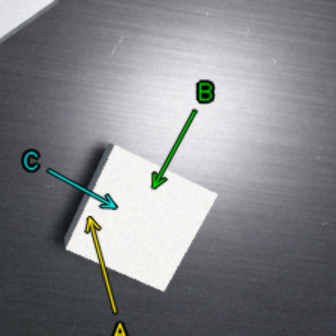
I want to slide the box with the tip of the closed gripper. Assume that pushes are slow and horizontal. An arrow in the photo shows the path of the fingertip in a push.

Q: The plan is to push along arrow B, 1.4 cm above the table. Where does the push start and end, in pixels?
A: From (194, 111) to (154, 186)

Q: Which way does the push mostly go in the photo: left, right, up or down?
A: down

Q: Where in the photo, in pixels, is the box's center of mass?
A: (136, 217)

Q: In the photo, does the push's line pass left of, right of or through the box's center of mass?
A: Through it

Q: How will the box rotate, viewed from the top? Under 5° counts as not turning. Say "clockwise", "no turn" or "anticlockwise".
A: no turn
